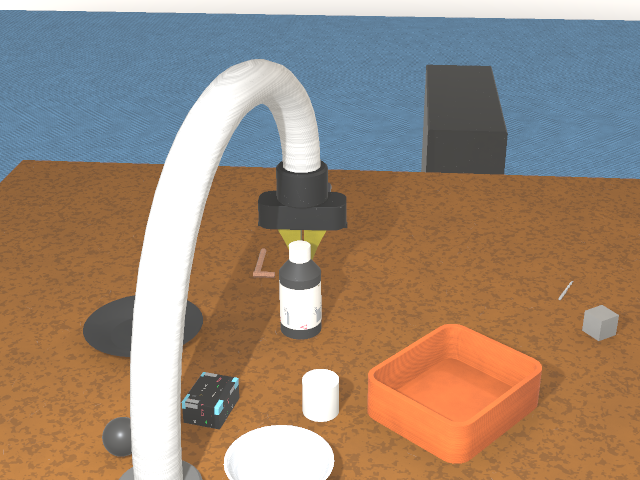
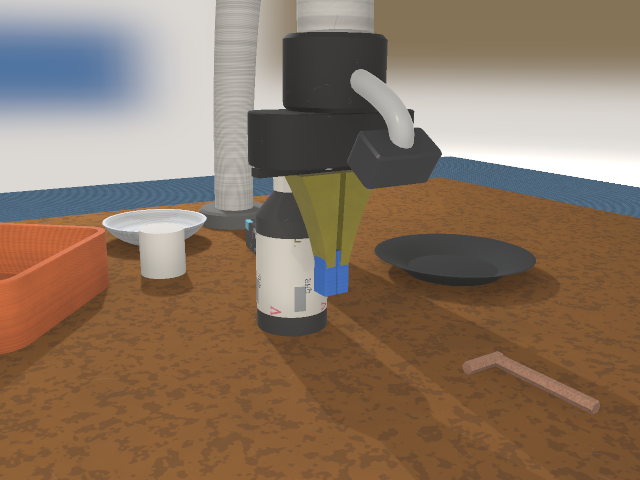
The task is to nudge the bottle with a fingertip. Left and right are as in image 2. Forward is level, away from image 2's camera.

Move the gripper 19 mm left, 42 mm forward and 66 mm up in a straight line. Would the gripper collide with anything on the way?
Yes.
